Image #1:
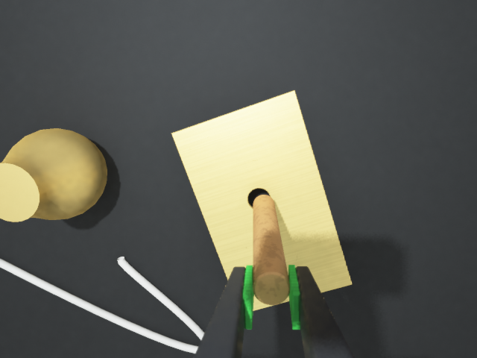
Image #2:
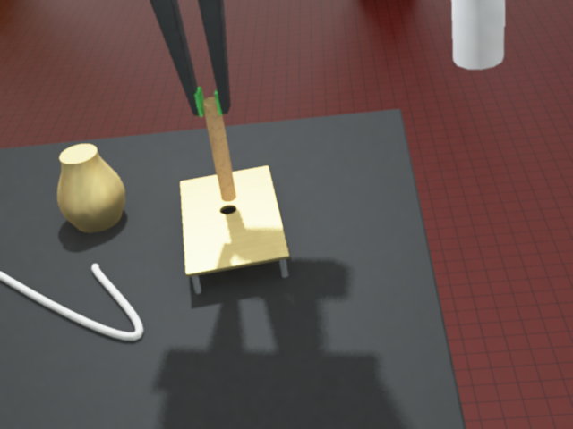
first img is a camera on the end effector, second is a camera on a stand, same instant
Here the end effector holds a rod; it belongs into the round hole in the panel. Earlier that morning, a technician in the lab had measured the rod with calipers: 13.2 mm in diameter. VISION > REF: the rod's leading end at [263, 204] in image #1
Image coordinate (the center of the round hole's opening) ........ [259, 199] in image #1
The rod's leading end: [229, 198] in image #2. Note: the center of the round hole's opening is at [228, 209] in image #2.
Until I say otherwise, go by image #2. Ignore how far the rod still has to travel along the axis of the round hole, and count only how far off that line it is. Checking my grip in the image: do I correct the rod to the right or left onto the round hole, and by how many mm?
Left, 2.8 mm

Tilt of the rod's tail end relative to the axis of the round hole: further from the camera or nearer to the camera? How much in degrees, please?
Nearer, 0.9°

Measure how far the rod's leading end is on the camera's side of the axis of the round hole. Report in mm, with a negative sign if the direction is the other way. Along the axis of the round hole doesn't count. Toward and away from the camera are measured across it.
0.7

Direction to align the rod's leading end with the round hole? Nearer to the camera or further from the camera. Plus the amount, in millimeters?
Further, 0.7 mm

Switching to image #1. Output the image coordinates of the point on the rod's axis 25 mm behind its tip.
[265, 219]

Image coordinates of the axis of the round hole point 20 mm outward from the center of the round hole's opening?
[259, 209]

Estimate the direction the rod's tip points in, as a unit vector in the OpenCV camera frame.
[0.04, -0.25, 0.97]

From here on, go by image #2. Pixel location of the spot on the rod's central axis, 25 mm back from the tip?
[224, 173]

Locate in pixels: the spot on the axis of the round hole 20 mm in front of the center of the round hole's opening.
[224, 189]

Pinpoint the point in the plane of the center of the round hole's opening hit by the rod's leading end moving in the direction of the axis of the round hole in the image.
[231, 209]

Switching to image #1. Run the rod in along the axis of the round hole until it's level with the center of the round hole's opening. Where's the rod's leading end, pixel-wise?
[263, 199]

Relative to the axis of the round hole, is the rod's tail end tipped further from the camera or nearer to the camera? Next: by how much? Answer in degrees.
Further, 0.7°

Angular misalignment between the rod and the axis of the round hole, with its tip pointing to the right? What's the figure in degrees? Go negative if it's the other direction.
-0.7
